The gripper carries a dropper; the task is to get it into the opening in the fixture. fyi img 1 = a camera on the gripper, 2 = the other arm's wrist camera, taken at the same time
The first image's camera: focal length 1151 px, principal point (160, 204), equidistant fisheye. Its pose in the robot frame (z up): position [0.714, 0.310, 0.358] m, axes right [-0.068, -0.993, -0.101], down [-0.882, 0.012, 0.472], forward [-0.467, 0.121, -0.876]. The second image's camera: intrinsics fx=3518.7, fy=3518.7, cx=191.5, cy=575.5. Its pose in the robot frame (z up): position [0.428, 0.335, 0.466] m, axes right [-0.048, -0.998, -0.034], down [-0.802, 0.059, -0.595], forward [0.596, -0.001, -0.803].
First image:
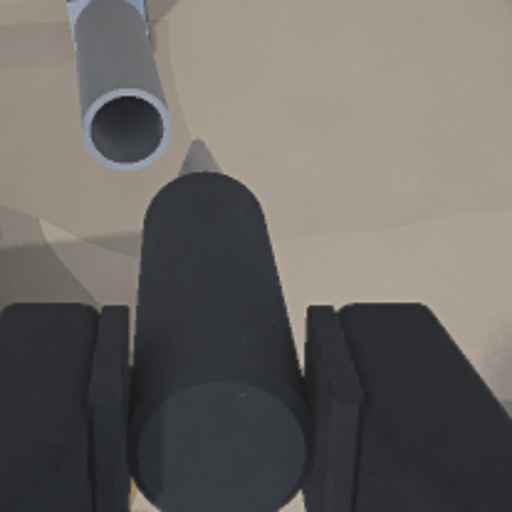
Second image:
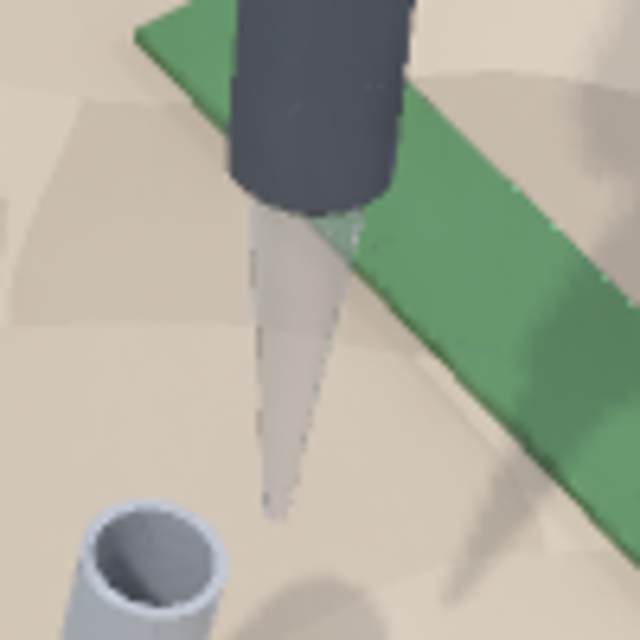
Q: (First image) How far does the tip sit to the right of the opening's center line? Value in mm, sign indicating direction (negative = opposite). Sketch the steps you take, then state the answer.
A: Tip at (197, 145), opening at (127, 130)
Gap along the axis ≈ 8.3 mm
Pushed straight in, it lands at (191, 125)
Its miss has a component of 63.8 px right
Scale that way ≈ 6.09 px/mm
Offset = 63.8 / 6.09 = 10.5 mm
Answer: 10.5
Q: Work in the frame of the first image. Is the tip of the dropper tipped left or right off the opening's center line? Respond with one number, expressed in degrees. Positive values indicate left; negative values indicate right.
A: -4
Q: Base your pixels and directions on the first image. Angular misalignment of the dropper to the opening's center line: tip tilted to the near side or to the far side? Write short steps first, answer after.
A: If it were straight, the dropper would be seen about 25° from end-on
It's seen about 14° from end-on
Its rear end leans 25 - 14 = 11° to the near side, so its tip points to the far side
Answer: Far side
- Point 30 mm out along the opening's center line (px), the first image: (141, 213)
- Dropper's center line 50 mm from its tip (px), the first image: (206, 252)
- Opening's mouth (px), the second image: (154, 557)
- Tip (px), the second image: (275, 515)
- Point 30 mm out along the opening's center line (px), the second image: (204, 359)
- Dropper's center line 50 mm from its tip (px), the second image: (317, 89)
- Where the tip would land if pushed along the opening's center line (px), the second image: (260, 567)
